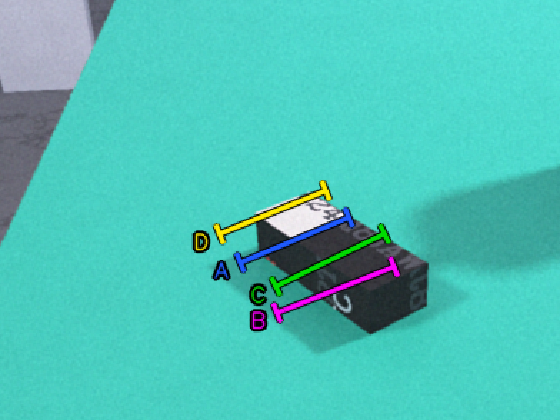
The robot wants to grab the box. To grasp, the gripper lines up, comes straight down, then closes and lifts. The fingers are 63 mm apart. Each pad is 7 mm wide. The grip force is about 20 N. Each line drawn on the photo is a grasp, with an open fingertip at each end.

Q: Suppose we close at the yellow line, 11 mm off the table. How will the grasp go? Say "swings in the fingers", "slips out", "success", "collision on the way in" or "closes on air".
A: closes on air
